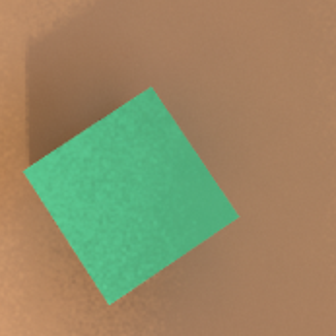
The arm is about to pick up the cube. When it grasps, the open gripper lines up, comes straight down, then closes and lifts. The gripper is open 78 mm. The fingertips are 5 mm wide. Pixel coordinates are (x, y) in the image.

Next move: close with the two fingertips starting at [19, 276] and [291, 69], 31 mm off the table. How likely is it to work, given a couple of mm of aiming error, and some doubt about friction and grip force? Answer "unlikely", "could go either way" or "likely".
likely
